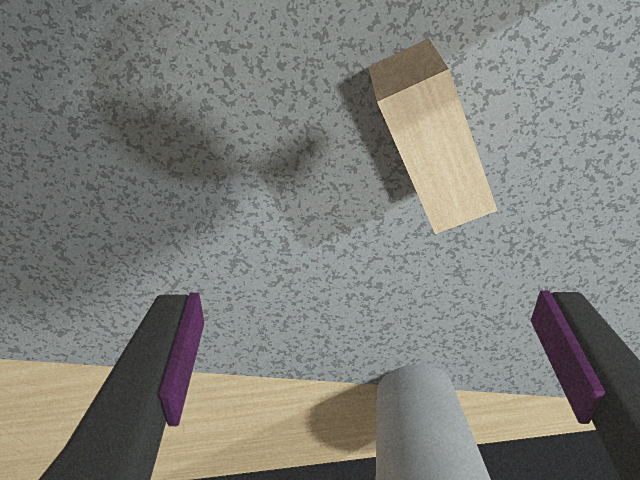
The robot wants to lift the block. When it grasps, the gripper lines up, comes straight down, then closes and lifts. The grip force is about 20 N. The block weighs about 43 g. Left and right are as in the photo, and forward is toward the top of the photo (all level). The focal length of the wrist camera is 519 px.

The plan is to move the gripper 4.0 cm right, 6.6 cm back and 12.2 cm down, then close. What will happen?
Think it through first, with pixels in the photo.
Open fingertips: (351, 232) and (496, 231)
Their height above the table: 2.1 cm
Way in: clear.
Between the pads: nothing. They close 0.8 cm to the side of it.
Answer: The fingers miss it, and close on air.

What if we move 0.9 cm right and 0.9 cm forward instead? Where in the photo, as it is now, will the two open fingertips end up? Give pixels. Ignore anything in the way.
(243, 272) and (592, 270)
